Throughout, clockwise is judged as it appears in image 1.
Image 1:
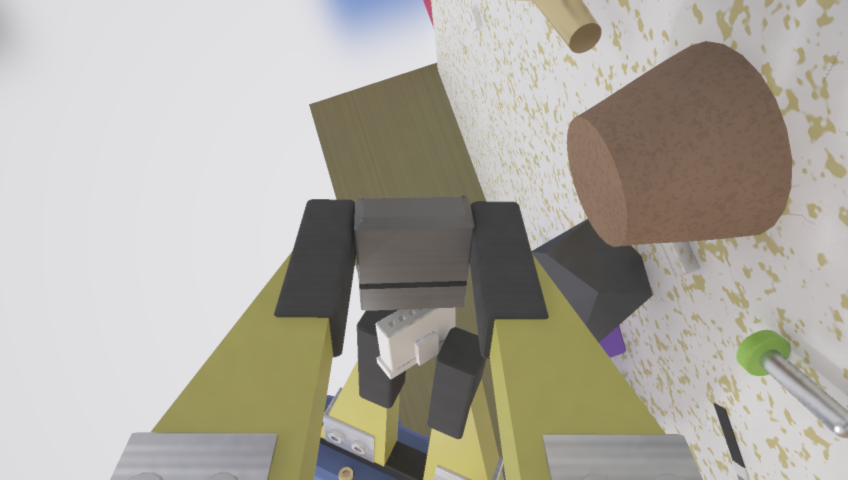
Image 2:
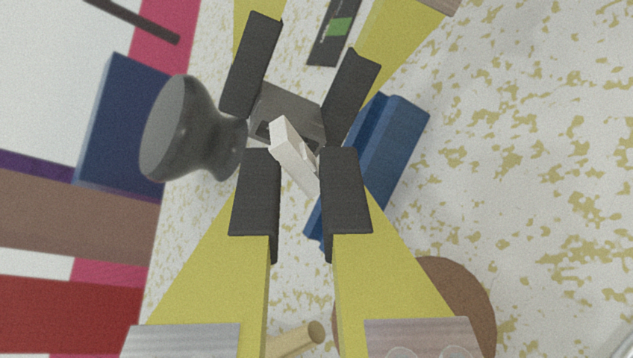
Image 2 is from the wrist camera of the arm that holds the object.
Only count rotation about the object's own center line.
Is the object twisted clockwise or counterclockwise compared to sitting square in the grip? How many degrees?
31 degrees clockwise

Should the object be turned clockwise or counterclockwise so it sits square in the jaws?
counterclockwise
